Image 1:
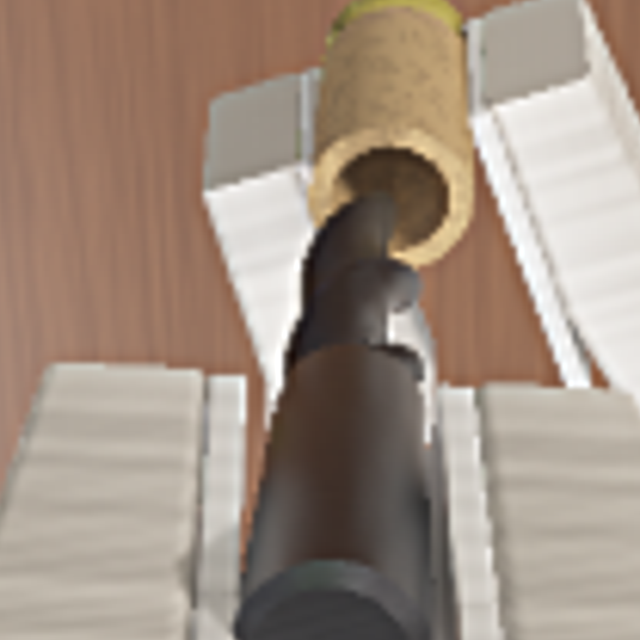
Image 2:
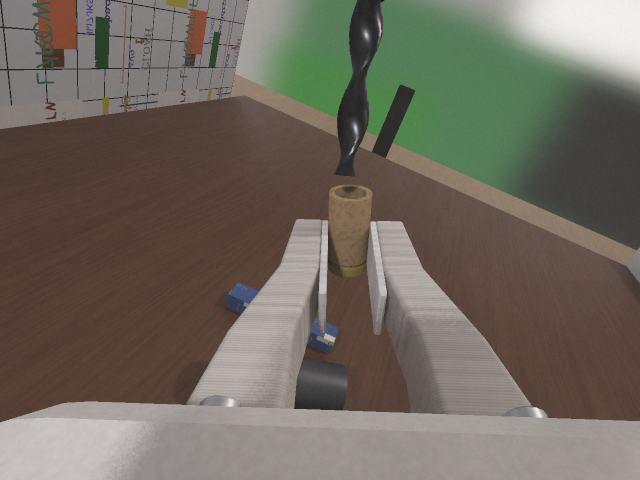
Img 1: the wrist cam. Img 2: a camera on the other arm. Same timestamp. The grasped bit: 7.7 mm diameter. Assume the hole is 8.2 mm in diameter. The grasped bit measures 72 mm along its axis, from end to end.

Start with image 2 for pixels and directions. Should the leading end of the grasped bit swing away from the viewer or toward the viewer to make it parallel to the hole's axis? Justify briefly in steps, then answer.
If it were straight, the grasped bit would be seen about 70° from end-on
It's seen about 87° from end-on
Its back end leans 87 - 70 = 17° away from the viewer, so its leading end points toward the viewer
So: away
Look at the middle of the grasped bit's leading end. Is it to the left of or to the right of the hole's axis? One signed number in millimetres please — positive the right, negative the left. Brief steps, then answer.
Leading end at (344, 175), hole at (350, 192)
Gap along the axis ≈ 4.7 mm
Pushed straight in, it lands at (343, 192)
Its miss has a component of 6.8 px to the left
Scale that way ≈ 3.93 px/mm
Offset = 6.8 / 3.93 = 1.7 mm
So: -1.7
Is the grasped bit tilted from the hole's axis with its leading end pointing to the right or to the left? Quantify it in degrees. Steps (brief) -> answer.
Leading end at (344, 175)
30 mm back along its center line: (364, 43)
If it were straight, that would be at (350, 37)
The difference has a component of 14.0 px to the right
At about 4.59 px/mm, that's 14.0 / 4.59 = 3.1 mm
Its back end leans asin(3.1 / 30) = 6° that way, so its leading end points to the left
So: left, 6°
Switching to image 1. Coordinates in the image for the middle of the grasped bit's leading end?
(363, 244)
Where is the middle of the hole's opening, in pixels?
(389, 200)
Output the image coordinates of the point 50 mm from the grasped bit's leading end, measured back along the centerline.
(344, 480)
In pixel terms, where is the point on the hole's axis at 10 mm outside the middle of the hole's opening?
(385, 276)
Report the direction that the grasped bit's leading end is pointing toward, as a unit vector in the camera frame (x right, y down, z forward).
[0.10, -0.32, 0.94]
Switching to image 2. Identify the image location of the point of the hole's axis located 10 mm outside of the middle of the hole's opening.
(352, 154)
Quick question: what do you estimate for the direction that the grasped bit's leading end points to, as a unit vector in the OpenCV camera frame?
[-0.13, 0.96, 0.24]
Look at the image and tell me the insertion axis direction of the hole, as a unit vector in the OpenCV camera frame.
[-0.01, 0.87, 0.50]
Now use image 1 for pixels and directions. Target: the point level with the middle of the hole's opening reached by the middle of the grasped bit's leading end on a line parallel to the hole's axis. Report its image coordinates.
(366, 209)
